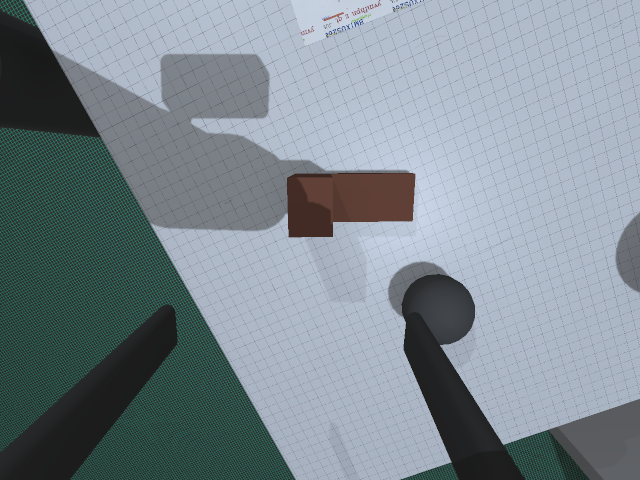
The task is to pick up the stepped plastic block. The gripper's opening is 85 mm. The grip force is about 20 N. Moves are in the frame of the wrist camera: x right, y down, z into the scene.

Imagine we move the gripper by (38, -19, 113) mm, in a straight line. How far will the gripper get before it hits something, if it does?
All the way

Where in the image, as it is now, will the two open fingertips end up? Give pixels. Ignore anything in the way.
(298, 257) and (416, 261)

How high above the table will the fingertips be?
40 mm

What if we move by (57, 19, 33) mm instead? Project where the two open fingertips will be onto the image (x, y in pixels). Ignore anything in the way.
(327, 347) and (505, 353)

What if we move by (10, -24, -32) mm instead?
(163, 270) and (467, 279)
